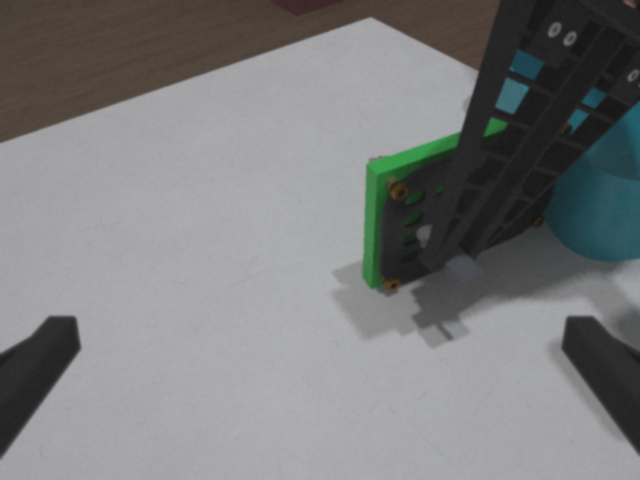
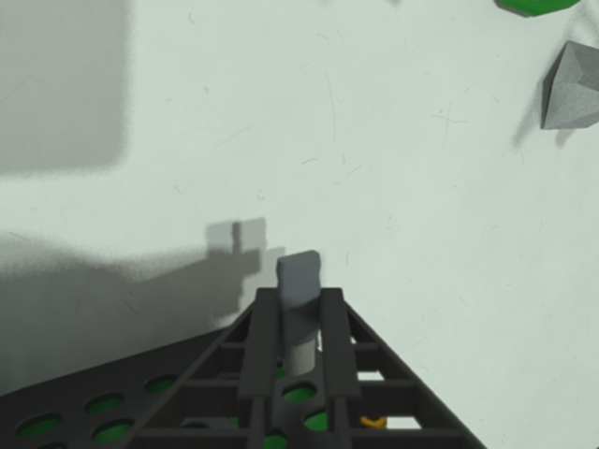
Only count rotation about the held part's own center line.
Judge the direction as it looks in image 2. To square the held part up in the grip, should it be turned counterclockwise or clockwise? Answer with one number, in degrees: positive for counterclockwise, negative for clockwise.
-31
